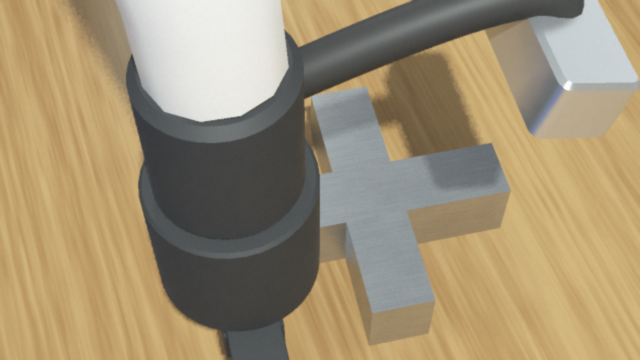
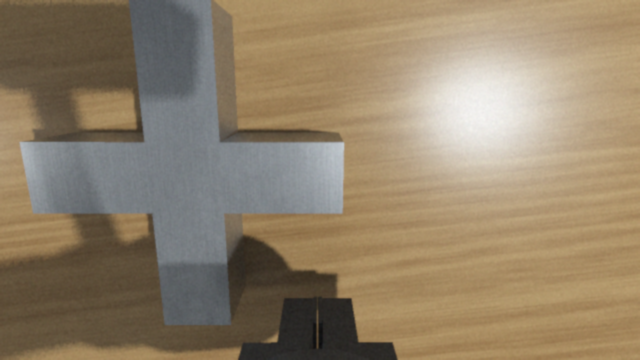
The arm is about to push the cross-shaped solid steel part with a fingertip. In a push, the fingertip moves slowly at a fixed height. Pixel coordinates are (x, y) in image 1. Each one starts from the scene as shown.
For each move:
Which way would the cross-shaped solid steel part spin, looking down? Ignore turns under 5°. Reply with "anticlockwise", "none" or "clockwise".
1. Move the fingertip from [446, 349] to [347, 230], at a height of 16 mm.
clockwise
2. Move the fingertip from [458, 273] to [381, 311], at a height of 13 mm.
clockwise
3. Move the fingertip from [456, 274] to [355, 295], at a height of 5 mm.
clockwise
